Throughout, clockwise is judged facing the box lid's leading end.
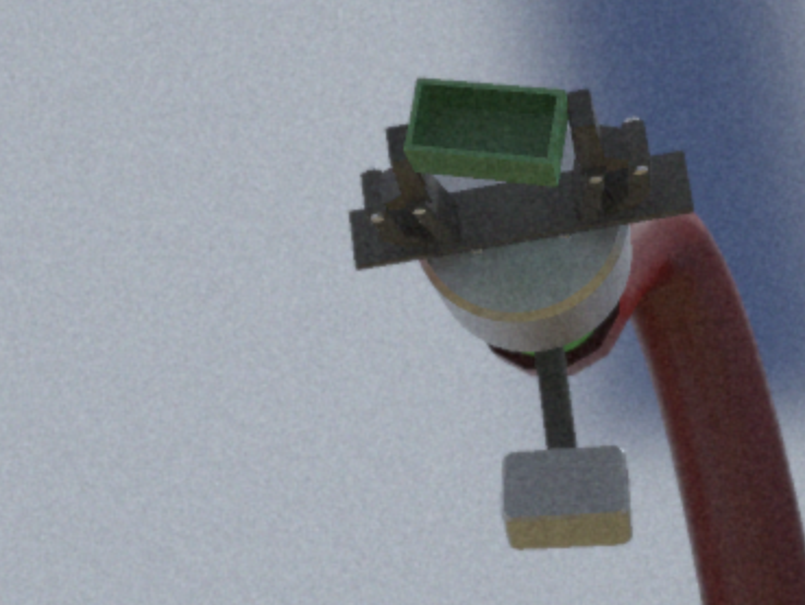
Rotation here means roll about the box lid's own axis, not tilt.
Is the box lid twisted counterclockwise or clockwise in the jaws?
Clockwise
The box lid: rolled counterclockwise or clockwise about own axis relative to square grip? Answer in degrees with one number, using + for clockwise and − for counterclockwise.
17
